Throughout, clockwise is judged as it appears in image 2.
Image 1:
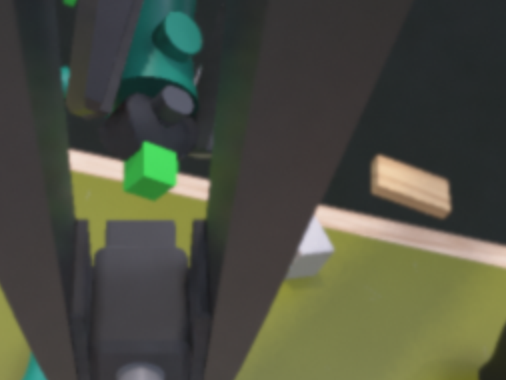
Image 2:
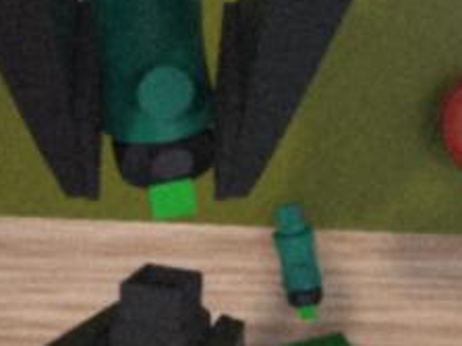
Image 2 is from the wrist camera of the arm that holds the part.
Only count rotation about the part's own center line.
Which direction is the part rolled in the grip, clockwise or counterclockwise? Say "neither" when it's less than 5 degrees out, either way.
counterclockwise
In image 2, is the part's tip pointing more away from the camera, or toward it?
away
